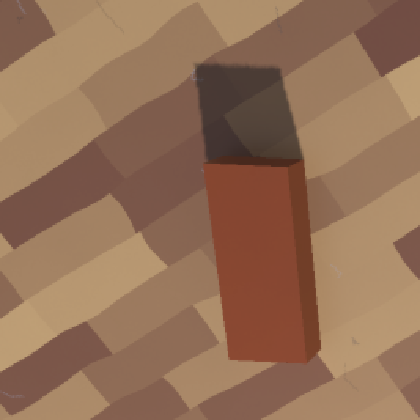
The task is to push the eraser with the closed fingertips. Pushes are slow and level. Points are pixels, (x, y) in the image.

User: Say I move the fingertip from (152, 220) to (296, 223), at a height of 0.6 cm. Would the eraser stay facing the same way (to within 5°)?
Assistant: No.
